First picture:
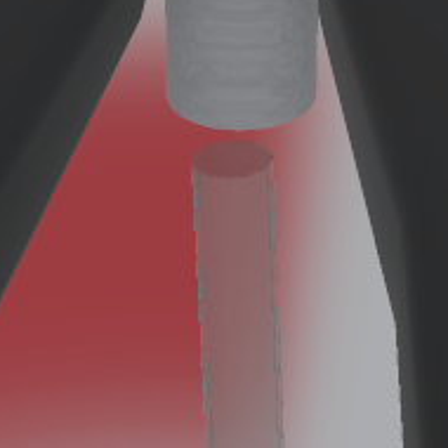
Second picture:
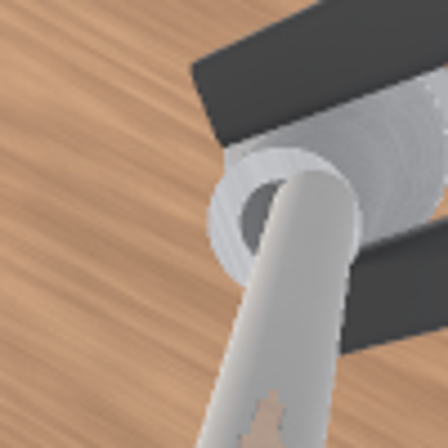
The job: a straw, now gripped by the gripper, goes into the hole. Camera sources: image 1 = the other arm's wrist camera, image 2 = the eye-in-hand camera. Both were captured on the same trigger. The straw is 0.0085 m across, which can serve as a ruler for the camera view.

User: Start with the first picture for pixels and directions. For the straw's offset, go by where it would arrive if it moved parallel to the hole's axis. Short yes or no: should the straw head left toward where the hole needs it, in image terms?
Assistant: No
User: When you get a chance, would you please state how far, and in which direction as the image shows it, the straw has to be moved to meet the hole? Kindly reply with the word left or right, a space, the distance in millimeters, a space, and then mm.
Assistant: right 0.9 mm
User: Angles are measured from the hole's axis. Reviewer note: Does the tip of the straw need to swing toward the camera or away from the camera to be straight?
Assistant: The tip needs to swing 4° toward the camera.
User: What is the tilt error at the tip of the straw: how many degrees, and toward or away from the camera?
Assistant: 4° away from the camera
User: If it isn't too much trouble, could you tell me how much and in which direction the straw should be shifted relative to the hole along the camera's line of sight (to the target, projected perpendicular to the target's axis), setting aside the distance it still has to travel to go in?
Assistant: 4.3 mm away from the camera
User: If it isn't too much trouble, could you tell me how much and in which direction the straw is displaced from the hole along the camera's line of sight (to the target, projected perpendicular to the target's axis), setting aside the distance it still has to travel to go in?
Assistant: 4.3 mm toward the camera
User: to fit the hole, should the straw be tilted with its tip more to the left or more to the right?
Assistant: right
